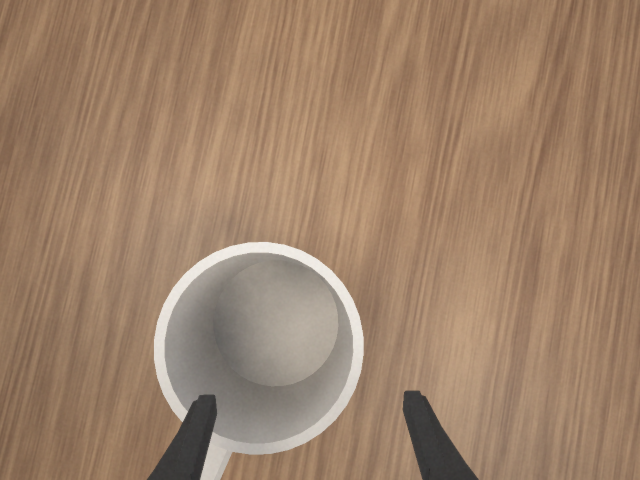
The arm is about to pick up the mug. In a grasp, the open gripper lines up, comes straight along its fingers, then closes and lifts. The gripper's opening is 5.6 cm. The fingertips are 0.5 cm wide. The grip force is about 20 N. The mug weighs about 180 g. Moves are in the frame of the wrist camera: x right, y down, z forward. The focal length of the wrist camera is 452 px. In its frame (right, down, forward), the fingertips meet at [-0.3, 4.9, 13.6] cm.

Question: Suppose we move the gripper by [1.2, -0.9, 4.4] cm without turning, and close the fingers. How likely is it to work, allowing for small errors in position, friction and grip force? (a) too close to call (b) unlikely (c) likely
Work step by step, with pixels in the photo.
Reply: Open fingertips: [271, 340] and [412, 337]
Their height above the table: 5.3 cm
Way in: clear.
The fingers overlap it by 3.2 cm from their tips.
Width at the pads: 0.9 cm
Once gripped, the pads press on it about 5° from head-on.
Weight: about 180 g
Center of mass: [265, 343]
The pads can hold that.
Answer: c

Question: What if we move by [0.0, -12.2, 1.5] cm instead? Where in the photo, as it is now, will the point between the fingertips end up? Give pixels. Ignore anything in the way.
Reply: [311, 21]

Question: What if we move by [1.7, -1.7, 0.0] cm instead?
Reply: [365, 344]

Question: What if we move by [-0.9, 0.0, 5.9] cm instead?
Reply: [292, 353]

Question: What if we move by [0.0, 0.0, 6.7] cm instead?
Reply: [313, 348]
